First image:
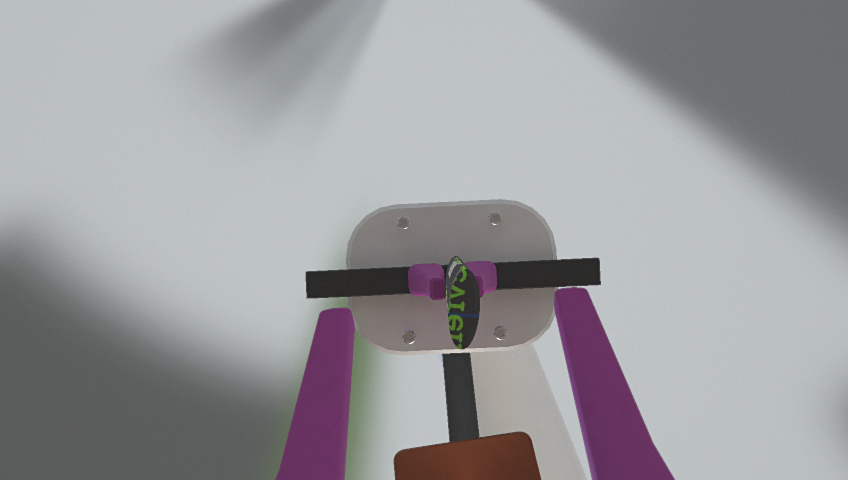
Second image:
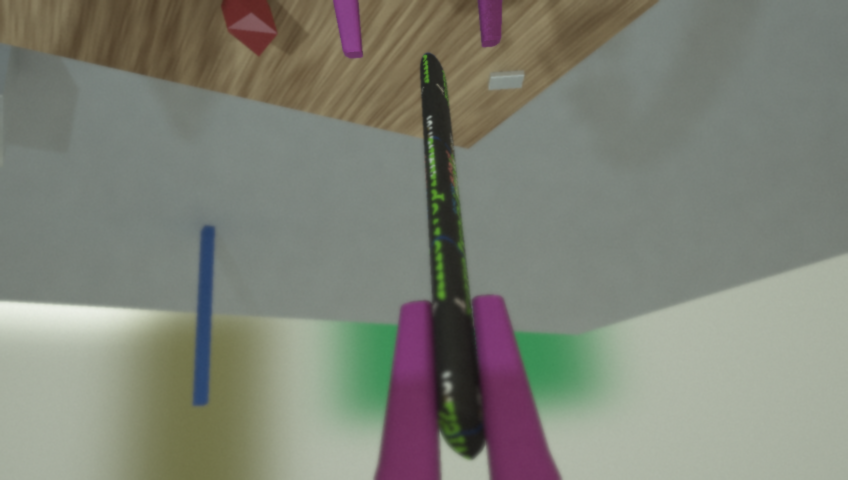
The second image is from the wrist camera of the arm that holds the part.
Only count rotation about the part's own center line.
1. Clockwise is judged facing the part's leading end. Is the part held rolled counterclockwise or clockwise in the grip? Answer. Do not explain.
clockwise
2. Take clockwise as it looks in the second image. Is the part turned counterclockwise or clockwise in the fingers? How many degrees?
counterclockwise, 6.5 degrees
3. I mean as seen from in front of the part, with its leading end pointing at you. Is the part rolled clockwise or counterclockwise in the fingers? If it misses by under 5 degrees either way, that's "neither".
clockwise
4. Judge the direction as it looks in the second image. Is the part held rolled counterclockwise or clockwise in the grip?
counterclockwise
